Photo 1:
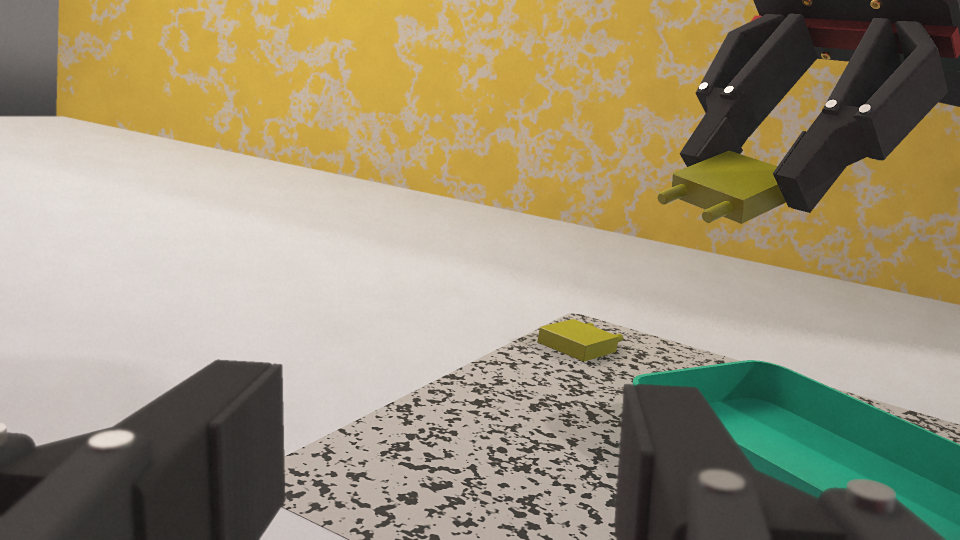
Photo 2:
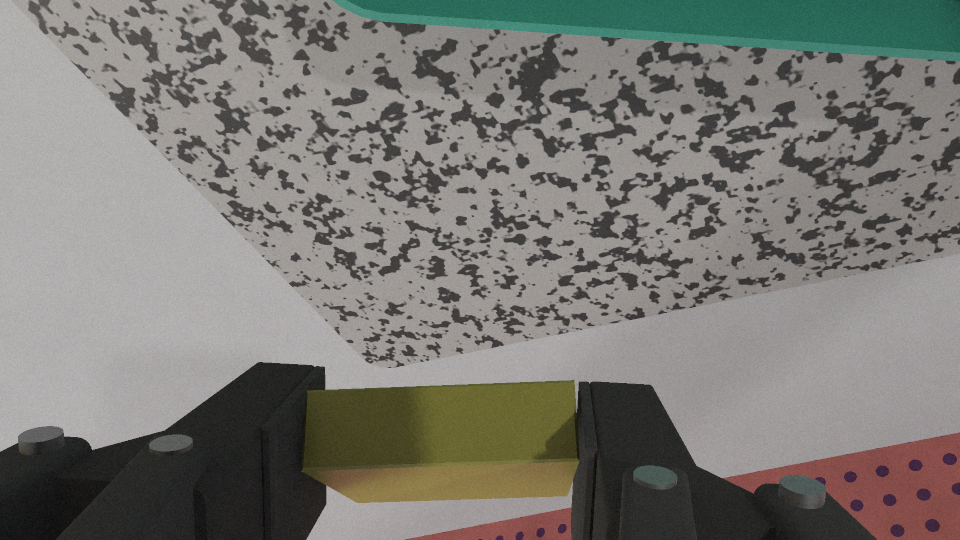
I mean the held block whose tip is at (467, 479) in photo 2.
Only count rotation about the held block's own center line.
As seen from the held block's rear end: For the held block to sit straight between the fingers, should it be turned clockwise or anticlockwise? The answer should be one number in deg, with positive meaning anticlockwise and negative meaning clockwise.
-6
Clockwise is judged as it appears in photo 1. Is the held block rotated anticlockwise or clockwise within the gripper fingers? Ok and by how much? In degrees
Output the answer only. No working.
Clockwise, 6°
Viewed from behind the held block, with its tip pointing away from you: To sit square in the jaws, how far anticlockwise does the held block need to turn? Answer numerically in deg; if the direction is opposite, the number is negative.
-6
